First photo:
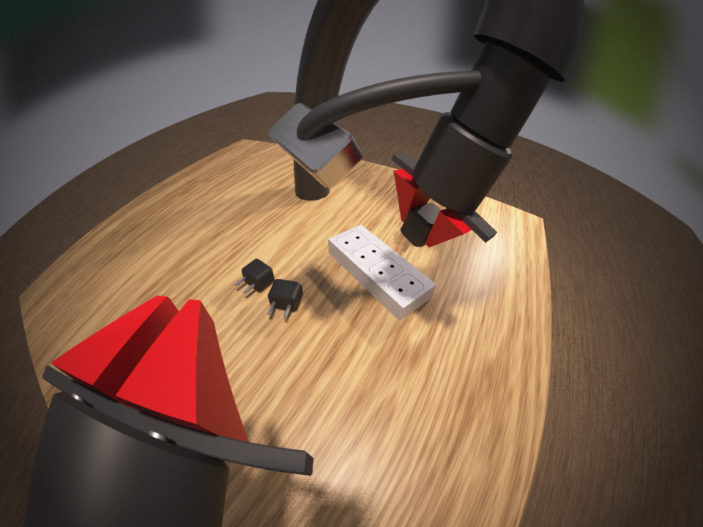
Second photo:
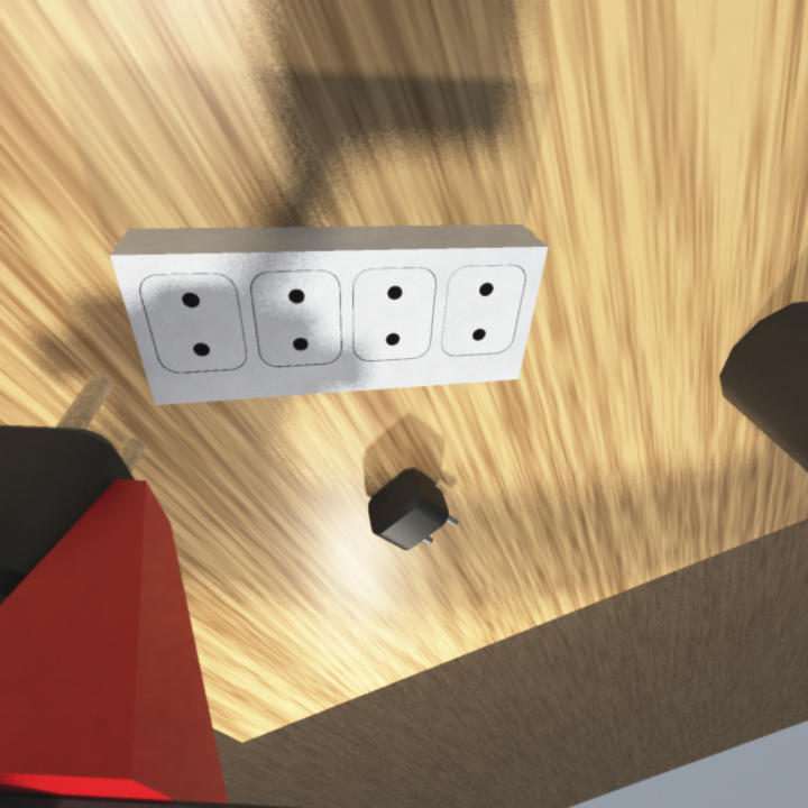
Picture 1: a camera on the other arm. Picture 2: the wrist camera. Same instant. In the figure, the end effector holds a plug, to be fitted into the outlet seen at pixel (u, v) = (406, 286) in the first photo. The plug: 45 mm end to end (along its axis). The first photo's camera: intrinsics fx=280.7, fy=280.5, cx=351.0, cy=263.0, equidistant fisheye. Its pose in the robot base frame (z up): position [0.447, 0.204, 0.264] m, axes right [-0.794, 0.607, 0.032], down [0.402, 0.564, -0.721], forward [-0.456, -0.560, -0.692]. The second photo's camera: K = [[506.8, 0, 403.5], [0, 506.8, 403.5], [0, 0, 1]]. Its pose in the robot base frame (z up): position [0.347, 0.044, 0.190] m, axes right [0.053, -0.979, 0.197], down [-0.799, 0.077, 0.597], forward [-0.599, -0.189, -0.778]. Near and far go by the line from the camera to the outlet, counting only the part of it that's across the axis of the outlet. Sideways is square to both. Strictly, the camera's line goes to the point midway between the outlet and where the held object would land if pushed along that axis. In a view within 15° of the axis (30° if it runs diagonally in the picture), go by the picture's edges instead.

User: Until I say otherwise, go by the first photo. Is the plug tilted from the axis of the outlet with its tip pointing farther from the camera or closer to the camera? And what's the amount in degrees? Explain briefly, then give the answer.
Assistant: Tip at (409, 247)
30 mm back along its center line: (424, 225)
If it were straight, that would be at (415, 222)
The difference has a component of 0.1 px closer to the camera
At about 0.63 px/mm, that's 0.1 / 0.63 = 0.2 mm
Its tail end leans asin(0.2 / 30) = 0° that way
=> 0 degrees
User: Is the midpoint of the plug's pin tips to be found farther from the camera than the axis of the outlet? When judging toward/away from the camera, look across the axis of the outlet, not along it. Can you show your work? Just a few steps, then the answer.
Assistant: The first photo: tip at (409, 247), outlet at (406, 286)
The second photo: tip at (120, 414), outlet at (196, 325)
Let g be the gap along the axis, d the offset away from the first photo's camera, and s the offset to the right in the first photo
s ≈ -5.9 mm
In the first photo it looks 36.3 mm out along the axis: 0.68 g + 0.73 d + 0.01 s = 36.3
In the second photo it looks -10.2 mm across the axis (right is positive): 0.84 d - 0.55 s = -10.2
Solving: g = 70.7 mm, d = -16.0 mm
=> No
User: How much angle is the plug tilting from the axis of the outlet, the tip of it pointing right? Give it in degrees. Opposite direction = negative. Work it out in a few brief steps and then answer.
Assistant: Tip at (409, 247)
30 mm back along its center line: (424, 225)
If it were straight, that would be at (415, 222)
The difference has a component of 9.2 px right
At about 1.13 px/mm, that's 9.2 / 1.13 = 8.1 mm
Its tail end leans asin(8.1 / 30) = 16° that way, so its tip points left
=> -16
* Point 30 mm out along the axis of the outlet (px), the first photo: (410, 268)
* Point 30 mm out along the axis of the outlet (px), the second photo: (184, 373)
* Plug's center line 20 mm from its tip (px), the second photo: (73, 492)
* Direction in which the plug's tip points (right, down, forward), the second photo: [0.04, -0.71, 0.70]
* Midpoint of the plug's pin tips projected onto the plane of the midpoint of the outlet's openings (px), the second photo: (172, 280)
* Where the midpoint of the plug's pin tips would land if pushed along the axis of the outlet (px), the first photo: (398, 295)
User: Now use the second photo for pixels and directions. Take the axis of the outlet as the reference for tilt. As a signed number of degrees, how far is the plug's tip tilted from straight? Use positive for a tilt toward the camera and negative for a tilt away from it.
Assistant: +14°
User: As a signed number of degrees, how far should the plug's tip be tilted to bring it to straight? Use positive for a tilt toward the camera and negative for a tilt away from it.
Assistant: -14°
